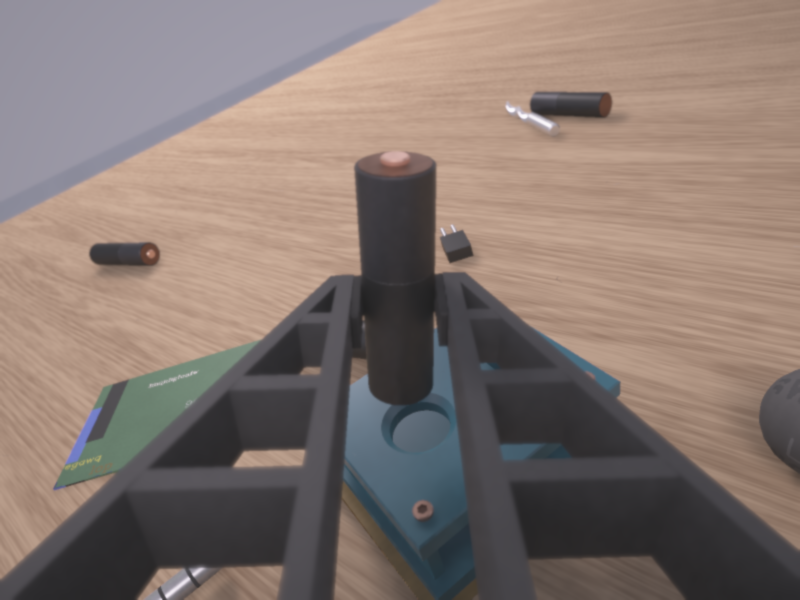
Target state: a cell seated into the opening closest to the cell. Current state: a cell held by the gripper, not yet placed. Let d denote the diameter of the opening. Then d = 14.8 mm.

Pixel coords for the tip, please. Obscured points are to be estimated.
(400, 384)
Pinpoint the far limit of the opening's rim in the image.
(411, 399)
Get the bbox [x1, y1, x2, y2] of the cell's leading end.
[368, 364, 433, 406]
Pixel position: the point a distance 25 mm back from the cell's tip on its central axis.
(398, 287)
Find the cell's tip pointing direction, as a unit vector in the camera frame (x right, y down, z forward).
[0.02, 0.85, 0.53]
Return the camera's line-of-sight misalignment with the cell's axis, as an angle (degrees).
49°
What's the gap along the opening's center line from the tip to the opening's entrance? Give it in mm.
15.1 mm
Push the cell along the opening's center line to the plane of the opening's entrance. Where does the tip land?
(414, 427)
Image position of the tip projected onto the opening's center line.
(405, 379)
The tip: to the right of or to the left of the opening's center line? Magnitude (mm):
left, 1.3 mm
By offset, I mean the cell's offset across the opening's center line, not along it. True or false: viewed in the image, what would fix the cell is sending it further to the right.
True
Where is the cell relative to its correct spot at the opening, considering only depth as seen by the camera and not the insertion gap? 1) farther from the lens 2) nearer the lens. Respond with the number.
2
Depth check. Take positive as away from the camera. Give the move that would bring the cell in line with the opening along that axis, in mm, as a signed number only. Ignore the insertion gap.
+1.1
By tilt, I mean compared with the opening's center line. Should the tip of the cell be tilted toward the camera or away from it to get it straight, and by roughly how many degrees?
Away from the camera, 5°
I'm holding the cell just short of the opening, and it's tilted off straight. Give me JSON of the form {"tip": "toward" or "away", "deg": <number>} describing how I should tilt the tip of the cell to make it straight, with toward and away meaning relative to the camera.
{"tip": "away", "deg": 5}
